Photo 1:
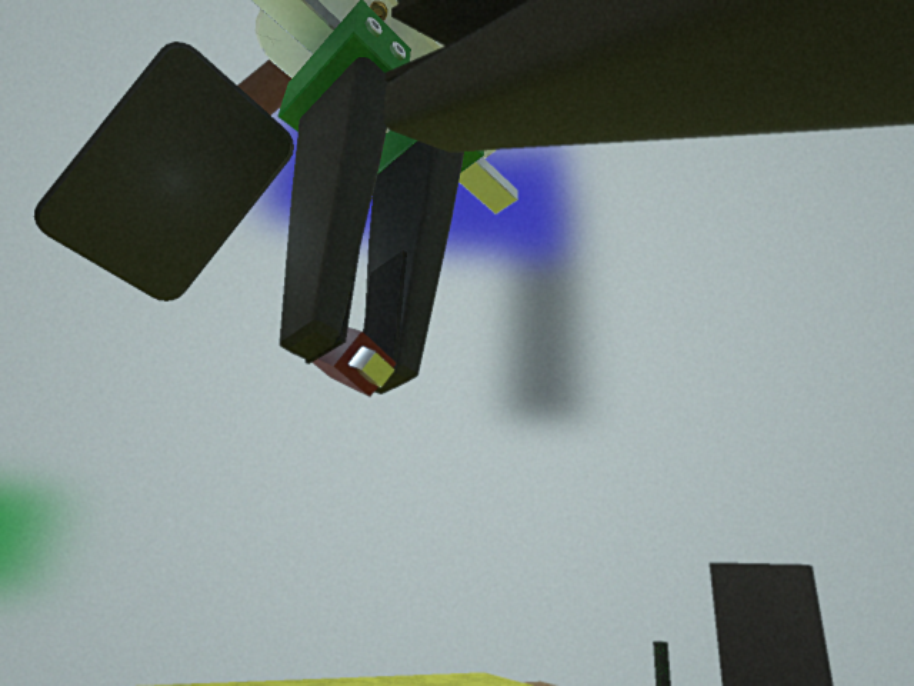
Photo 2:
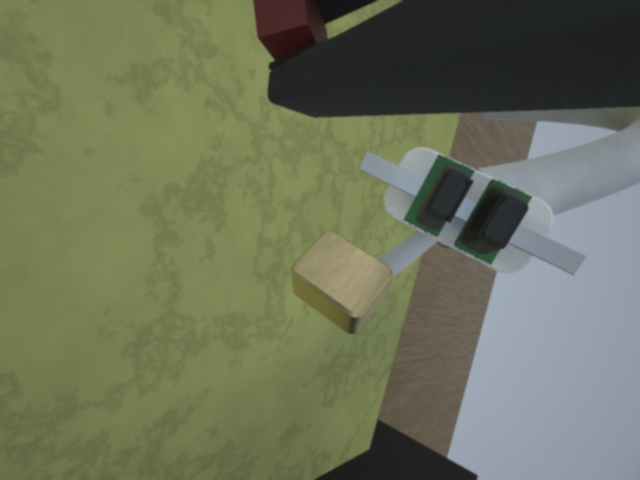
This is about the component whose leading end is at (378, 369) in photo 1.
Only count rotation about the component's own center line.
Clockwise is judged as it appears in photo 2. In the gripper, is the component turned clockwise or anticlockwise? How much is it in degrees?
Anticlockwise, 13°

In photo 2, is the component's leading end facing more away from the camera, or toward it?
Away

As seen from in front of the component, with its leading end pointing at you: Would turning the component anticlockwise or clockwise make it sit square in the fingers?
Anticlockwise

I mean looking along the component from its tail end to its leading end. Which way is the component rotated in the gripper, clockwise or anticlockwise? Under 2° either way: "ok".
Anticlockwise

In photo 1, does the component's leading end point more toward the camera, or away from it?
Toward

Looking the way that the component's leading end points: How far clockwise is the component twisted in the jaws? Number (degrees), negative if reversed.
-13
